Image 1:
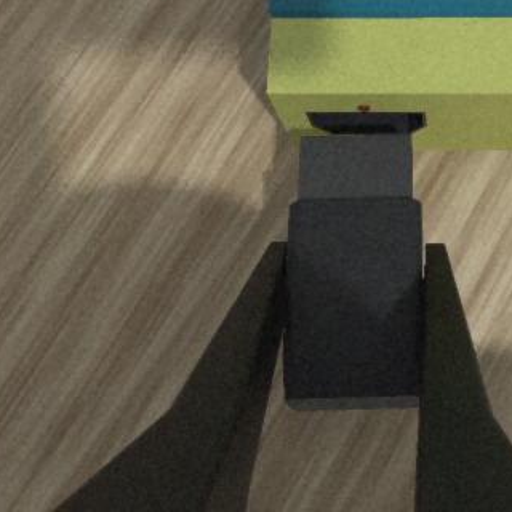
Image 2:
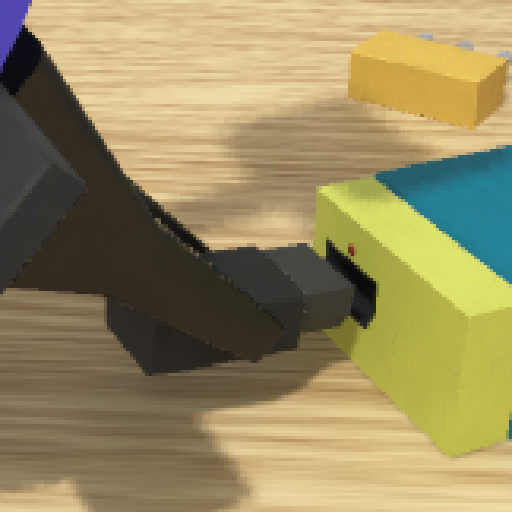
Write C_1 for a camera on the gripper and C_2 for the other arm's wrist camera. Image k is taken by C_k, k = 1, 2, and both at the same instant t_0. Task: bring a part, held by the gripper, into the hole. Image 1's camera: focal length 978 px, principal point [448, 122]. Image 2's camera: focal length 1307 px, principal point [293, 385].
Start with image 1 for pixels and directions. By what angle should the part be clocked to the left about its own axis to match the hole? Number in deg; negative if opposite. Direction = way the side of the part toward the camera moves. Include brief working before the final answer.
Across its leading end, its midline runs from [304, 147] to [412, 145]
Matched to the hole, that would run from [304, 148] to [412, 144]
So it's rolled about 1° to the right
=> 1

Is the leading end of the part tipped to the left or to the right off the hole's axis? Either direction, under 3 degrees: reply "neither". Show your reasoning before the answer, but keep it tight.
Leading end at [358, 146]
30 mm back along its center line: [356, 336]
If it were straight, that would be at [351, 339]
The difference has a component of 4.4 px to the right
At about 6.83 px/mm, that's 4.4 / 6.83 = 0.6 mm
Its back end leans asin(0.6 / 30) = 1° that way, so its leading end points to the left
=> neither

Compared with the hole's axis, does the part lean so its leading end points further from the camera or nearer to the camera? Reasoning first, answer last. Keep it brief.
Leading end at [358, 146]
30 mm back along its center line: [356, 336]
If it were straight, that would be at [351, 339]
The difference has a component of 2.2 px nearer to the camera
At about 0.78 px/mm, that's 2.2 / 0.78 = 2.8 mm
Its back end leans asin(2.8 / 30) = 5° that way, so its leading end points further from the camera
=> further

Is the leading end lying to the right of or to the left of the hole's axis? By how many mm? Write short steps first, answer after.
Leading end at [358, 146], hole at [368, 123]
Gap along the axis ≈ 3.8 mm
Pushed straight in, it lands at [359, 123]
Its miss has a component of 9.5 px to the left
Scale that way ≈ 6.29 px/mm
Offset = 9.5 / 6.29 = 1.5 mm
=> 1.5 mm left
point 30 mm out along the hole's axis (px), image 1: [362, 313]
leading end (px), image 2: [327, 287]
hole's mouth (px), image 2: [349, 286]
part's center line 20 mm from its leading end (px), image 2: [231, 304]
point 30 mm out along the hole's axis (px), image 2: [200, 323]
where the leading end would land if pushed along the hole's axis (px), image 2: [345, 283]
